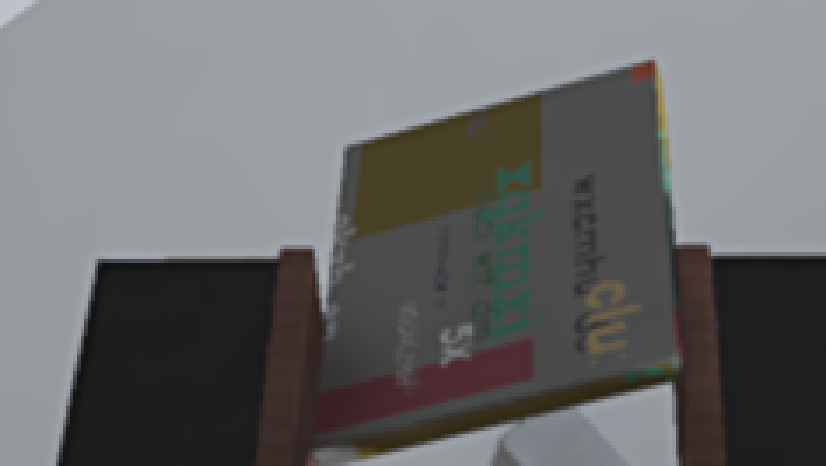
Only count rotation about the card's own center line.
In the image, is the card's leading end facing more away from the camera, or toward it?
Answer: away
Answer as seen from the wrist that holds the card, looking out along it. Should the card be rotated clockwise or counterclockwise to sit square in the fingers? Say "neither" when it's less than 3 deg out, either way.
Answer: clockwise
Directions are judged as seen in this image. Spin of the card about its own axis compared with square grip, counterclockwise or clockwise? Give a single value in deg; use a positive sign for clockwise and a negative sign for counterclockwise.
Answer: -19
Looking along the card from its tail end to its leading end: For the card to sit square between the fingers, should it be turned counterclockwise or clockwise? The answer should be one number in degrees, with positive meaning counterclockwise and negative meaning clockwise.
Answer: -19
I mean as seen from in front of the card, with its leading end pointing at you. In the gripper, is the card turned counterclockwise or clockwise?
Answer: clockwise
